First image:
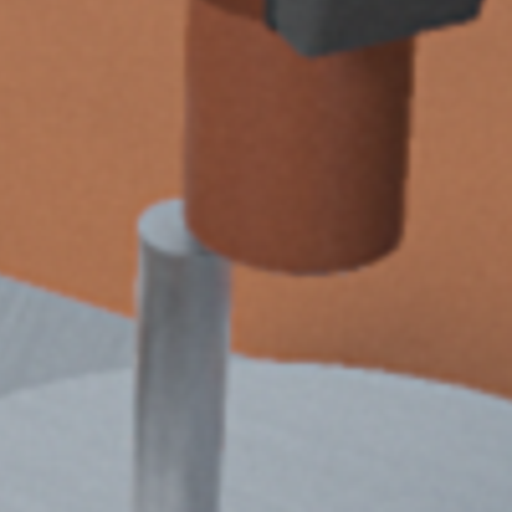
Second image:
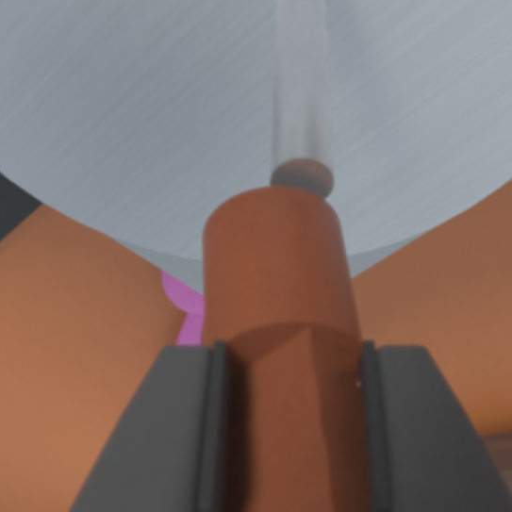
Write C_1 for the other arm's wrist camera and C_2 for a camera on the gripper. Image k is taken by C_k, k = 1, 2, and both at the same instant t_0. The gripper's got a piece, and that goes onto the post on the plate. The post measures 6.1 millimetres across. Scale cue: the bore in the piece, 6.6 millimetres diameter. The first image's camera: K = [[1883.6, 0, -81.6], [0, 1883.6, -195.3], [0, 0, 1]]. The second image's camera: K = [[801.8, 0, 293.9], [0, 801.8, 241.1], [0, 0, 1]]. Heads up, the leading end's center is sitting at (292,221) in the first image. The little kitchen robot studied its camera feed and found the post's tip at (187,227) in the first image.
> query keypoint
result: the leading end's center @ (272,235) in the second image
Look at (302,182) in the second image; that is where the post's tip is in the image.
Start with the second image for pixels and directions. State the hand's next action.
Swing the piece's rear end 5.6° to the left, pivoting on its leading end. Move the piece 3 mm to the right and 6 mm toward the viewer. Then push it straight on.
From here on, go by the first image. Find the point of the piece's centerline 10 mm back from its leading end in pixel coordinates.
(298,74)
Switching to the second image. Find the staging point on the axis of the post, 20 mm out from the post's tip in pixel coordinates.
(303,354)
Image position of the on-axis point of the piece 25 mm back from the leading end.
(297,468)
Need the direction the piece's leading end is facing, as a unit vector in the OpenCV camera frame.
[-0.10, -0.73, 0.68]
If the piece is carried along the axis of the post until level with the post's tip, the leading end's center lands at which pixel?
(272,226)
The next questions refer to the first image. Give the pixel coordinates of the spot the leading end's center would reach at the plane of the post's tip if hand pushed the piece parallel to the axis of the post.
(290,237)
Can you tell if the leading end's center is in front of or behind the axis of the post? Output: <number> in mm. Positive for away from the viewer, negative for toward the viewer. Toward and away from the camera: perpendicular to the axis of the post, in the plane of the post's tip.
0
